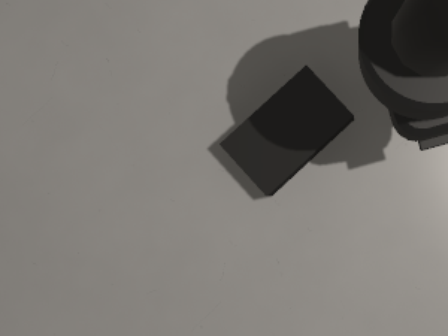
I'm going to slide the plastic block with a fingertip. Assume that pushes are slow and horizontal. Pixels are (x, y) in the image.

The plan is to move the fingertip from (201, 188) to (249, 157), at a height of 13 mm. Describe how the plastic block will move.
It slides along with almost no turn.
